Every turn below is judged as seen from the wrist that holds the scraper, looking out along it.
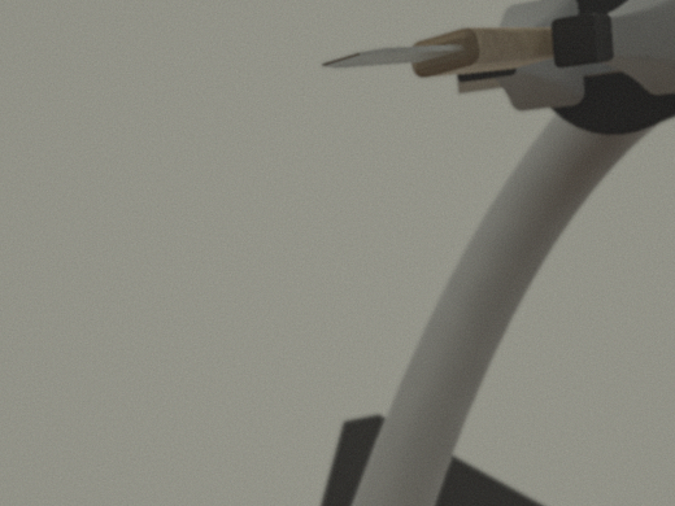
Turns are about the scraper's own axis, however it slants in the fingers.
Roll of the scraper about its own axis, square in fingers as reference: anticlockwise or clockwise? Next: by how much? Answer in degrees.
Clockwise, 6.0°
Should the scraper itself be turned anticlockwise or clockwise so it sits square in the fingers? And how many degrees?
Anticlockwise, 6.0°
